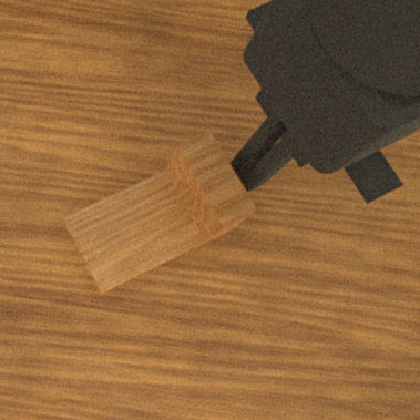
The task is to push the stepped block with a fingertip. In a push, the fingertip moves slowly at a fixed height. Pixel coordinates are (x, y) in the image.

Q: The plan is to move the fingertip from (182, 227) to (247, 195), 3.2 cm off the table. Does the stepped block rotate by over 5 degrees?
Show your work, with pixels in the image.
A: In the image, it goes mostly right.
The center of mass is at (173, 208). Projected to the push's height, it's at (179, 200).
The push's line passes below the center of mass.
Pushing right, below the center of mass, turns it counterclockwise.
Answer: Yes
